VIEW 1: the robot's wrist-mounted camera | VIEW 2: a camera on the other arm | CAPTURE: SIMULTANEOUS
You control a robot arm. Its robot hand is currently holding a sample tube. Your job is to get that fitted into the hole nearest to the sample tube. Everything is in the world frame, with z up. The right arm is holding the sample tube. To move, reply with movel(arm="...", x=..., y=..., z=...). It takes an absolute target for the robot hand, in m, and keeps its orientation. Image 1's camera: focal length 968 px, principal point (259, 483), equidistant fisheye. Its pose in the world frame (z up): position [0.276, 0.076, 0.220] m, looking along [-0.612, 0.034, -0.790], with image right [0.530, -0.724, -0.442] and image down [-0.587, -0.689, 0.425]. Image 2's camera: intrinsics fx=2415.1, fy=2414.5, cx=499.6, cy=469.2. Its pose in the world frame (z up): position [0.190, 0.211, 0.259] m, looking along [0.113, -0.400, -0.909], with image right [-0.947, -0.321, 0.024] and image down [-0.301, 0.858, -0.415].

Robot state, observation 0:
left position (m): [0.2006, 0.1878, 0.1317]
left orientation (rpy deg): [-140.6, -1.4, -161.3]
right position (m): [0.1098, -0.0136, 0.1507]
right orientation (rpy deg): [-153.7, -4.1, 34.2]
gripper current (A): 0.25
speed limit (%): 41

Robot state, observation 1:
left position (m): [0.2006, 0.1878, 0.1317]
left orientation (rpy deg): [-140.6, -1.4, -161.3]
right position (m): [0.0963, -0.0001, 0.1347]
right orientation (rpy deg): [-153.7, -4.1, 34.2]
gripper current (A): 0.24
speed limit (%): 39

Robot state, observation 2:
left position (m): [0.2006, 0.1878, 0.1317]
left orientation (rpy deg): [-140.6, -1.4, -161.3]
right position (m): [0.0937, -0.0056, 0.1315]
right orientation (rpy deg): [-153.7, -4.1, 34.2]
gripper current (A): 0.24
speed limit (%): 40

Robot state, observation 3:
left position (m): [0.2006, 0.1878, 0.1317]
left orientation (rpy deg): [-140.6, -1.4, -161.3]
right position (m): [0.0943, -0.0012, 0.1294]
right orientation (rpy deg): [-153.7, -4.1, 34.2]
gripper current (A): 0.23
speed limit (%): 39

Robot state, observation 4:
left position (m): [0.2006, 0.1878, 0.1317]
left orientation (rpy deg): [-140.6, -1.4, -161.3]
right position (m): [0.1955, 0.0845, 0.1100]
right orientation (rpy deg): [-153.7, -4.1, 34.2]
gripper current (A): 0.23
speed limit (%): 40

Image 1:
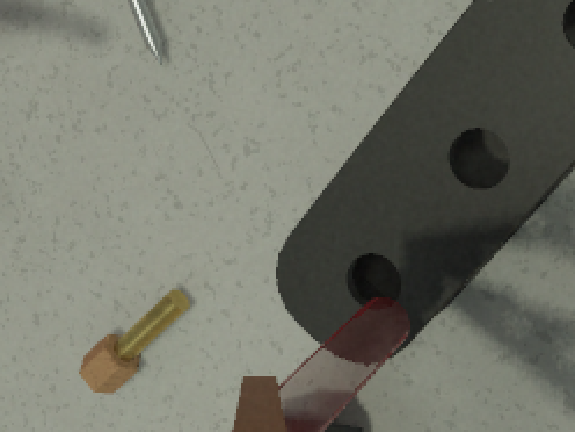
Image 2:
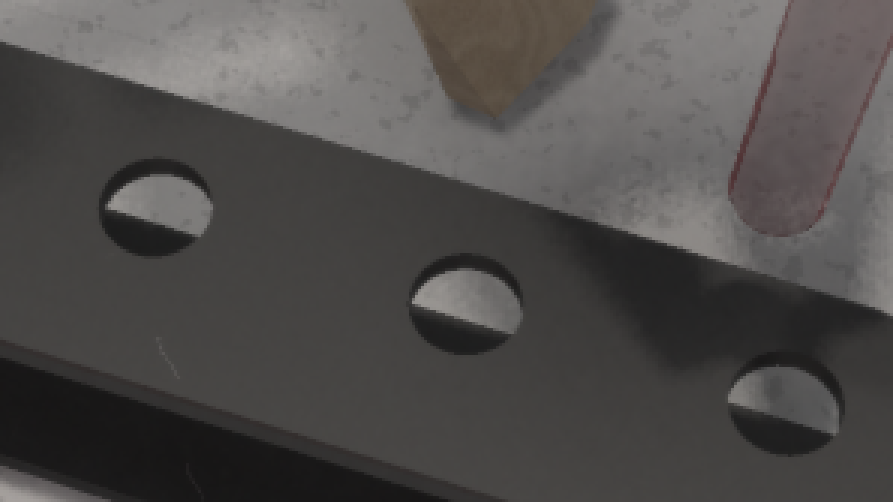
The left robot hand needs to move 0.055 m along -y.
movel(arm="left", x=0.2006, y=0.1328, z=0.1317)
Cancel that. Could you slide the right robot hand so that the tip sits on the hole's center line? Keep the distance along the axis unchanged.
movel(arm="right", x=0.1887, y=0.0933, z=0.1100)
